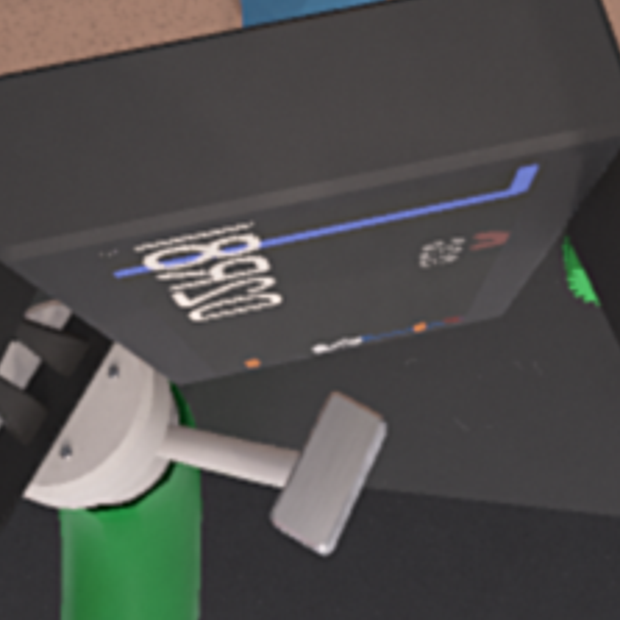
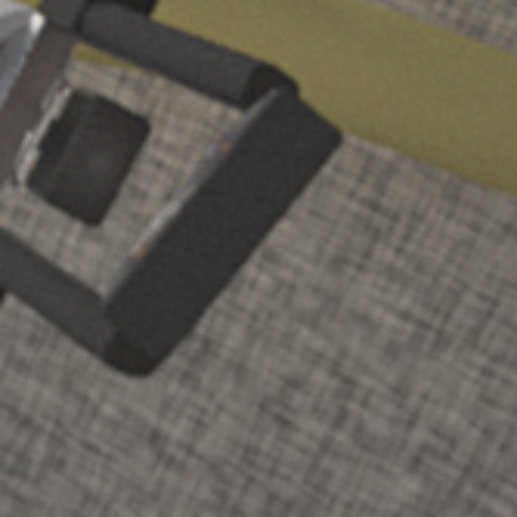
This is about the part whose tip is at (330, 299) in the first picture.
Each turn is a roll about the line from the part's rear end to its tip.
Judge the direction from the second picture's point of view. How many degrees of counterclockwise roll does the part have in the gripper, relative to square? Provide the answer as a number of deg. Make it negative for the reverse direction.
-11.2
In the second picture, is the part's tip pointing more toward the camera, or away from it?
Toward
